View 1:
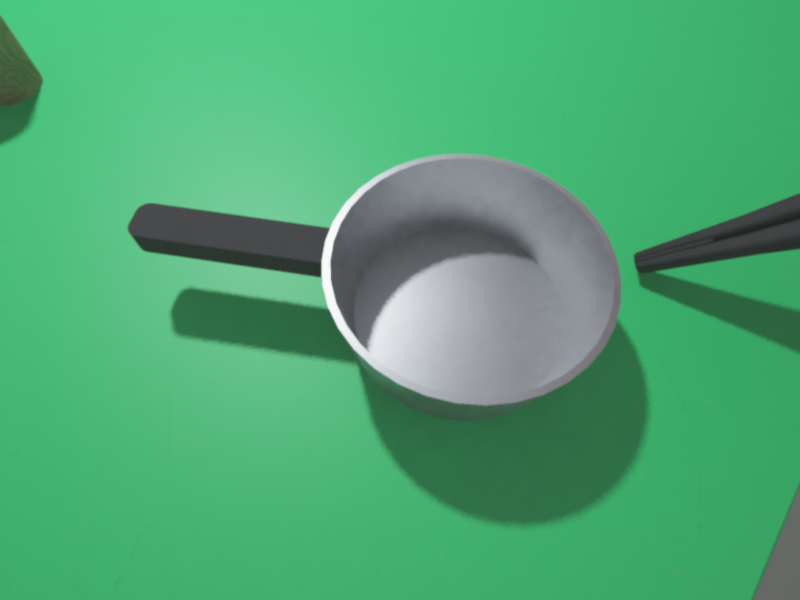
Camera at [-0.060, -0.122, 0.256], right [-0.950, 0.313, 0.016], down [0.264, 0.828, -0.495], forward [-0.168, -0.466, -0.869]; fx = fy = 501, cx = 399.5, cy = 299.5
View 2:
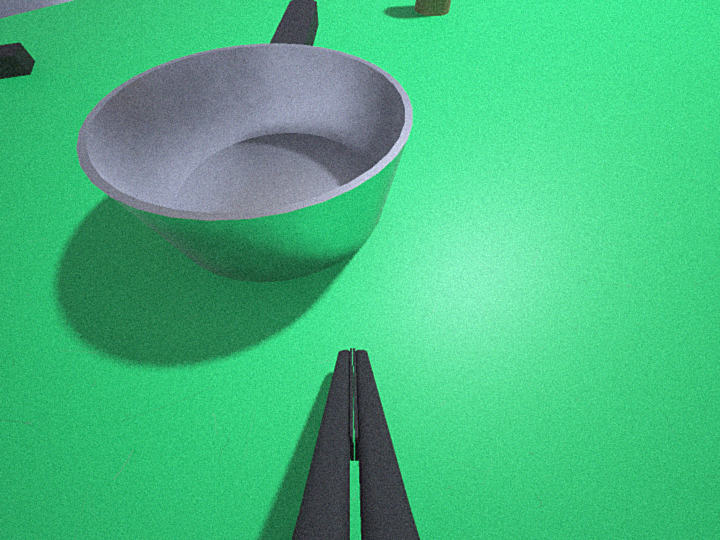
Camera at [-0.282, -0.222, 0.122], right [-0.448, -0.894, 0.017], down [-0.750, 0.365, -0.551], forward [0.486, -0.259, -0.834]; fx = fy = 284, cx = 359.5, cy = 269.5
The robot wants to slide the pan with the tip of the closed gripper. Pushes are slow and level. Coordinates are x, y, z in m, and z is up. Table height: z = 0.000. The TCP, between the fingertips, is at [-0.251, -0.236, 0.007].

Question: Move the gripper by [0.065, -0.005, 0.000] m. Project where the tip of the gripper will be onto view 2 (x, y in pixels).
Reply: [306, 239]

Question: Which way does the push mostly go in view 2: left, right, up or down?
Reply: up

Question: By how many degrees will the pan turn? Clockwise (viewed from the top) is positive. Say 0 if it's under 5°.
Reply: 0
